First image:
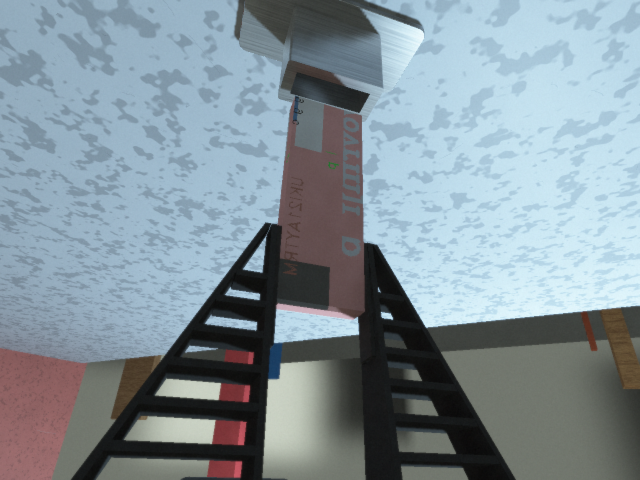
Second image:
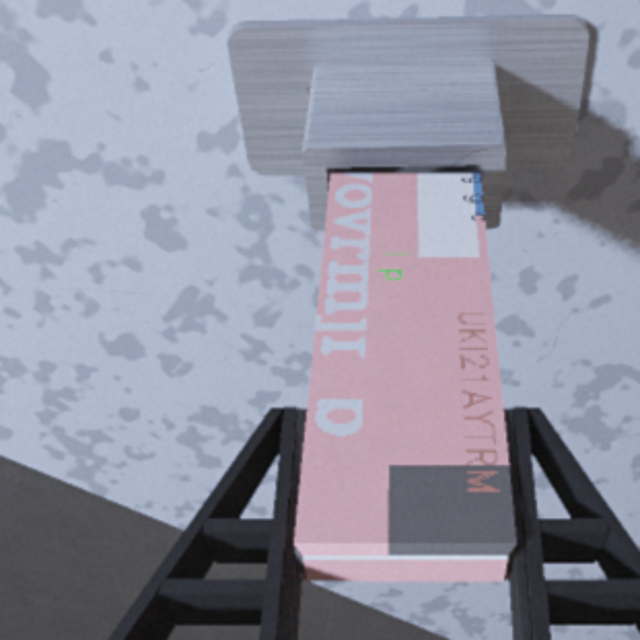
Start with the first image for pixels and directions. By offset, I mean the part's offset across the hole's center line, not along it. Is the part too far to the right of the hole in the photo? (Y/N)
N
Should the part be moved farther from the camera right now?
No
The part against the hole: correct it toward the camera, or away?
toward the camera
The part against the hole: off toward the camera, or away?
away
